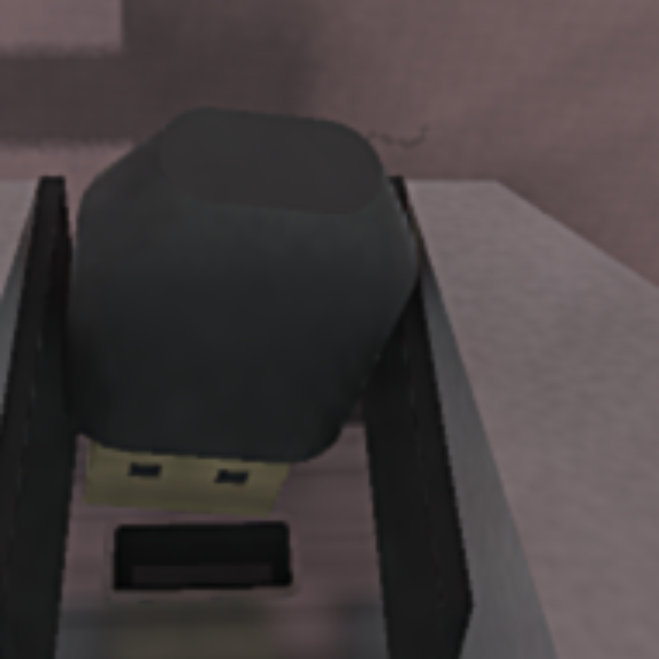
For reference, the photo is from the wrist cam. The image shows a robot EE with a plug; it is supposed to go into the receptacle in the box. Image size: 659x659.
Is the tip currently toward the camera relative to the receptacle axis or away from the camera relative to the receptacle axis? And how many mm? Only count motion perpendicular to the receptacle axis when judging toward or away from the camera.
Away, 0.6 mm
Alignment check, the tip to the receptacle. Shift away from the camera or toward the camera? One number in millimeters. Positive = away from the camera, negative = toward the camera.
-0.6
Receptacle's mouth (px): (202, 556)
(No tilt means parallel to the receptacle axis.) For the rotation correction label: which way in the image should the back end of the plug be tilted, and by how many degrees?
Left, 8.9°
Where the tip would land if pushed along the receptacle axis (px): (182, 549)
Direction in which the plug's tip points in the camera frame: [-0.15, 0.67, 0.73]
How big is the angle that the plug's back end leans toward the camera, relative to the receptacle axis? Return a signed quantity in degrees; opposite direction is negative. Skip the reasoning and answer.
6.8
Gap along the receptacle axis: 9.2 mm
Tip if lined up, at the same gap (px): (199, 485)
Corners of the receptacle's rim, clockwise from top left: (114, 525), (289, 521), (293, 588), (111, 592)
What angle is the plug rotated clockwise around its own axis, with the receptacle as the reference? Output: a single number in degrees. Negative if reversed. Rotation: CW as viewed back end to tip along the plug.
1.1
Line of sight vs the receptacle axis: 27.4°
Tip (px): (178, 478)
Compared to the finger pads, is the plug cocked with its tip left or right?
Left
